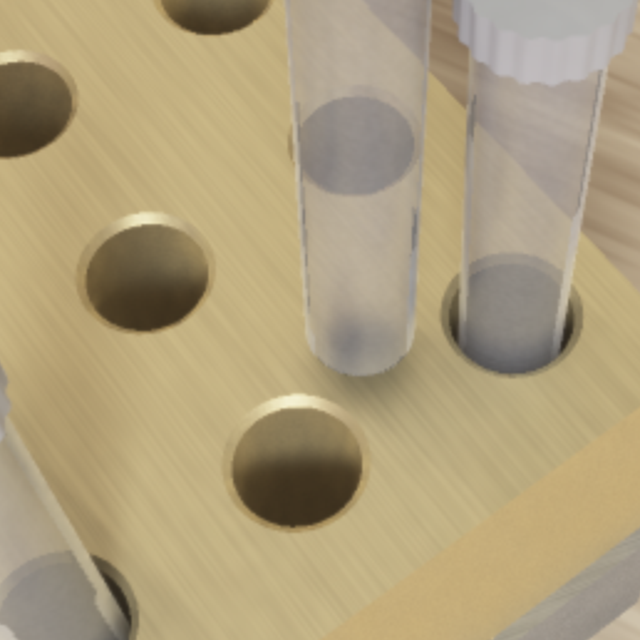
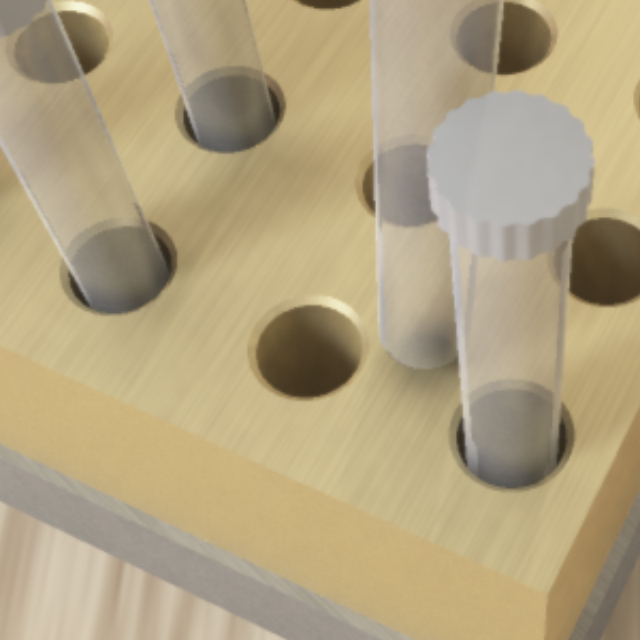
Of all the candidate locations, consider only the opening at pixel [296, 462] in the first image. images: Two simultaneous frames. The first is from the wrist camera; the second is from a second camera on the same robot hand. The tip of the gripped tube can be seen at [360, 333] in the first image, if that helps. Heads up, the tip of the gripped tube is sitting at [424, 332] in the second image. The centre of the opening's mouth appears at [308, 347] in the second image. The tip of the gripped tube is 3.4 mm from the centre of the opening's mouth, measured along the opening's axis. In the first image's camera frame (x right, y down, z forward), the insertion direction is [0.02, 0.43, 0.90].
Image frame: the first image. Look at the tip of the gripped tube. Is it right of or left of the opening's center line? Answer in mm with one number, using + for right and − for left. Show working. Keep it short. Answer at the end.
Tip at [360, 333], opening at [296, 462]
Gap along the axis ≈ 3.4 mm
Pushed straight in, it lands at [361, 346]
Its miss has a component of 79.5 px right
Scale that way ≈ 8.33 px/mm
Offset = 79.5 / 8.33 = 9.5 mm
Answer: 9.5
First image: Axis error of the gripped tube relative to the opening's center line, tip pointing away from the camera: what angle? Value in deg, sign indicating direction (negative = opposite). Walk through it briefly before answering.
If it were straight, the gripped tube would be seen about 28° from end-on
It's seen about 32° from end-on
Its upper end leans 32 - 28 = 4° farther from the camera, so its tip points closer to the camera
Answer: -4
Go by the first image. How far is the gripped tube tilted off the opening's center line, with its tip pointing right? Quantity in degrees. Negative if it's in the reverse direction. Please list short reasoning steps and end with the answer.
Tip at [360, 333]
50 mm back along its center line: [358, 39]
If it were straight, that would be at [338, 70]
The difference has a component of 24.5 px right
At about 10.97 px/mm, that's 24.5 / 10.97 = 2.2 mm
Its upper end leans asin(2.2 / 50) = 3° that way, so its tip points left
Answer: -3
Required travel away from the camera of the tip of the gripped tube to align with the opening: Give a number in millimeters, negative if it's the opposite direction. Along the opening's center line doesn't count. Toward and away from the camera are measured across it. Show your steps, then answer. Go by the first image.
The first image: tip at [360, 333], opening at [296, 462]
The second image: tip at [424, 332], opening at [308, 347]
Let g be the gap along the axis, d the offset away from the first image's camera, and s the offset to the right in the first image
s ≈ 9.5 mm
In the first image it looks 13.7 mm out along the axis: 0.41 g + 0.91 d - 0.06 s = 13.7
In the second image it looks 16.4 mm across the axis (right is positive): 0.95 d + 0.3 s = 16.4
Solving: g = 3.1 mm, d = 14.3 mm
Answer: -14.3
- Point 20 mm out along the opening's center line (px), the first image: [281, 387]
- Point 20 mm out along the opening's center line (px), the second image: [286, 271]
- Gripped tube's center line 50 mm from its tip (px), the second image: [433, 97]
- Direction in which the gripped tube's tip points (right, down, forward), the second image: [-0.06, 0.43, 0.90]
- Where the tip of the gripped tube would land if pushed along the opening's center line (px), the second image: [426, 344]
